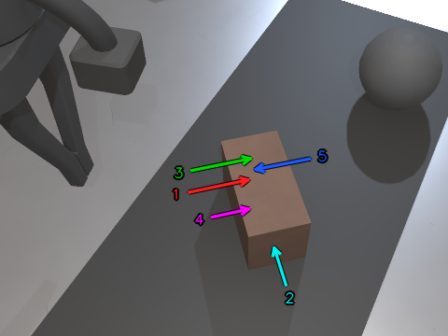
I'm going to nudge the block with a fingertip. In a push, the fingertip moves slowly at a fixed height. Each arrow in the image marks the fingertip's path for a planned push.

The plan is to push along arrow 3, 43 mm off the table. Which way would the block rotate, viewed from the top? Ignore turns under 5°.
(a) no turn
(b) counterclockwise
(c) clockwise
c
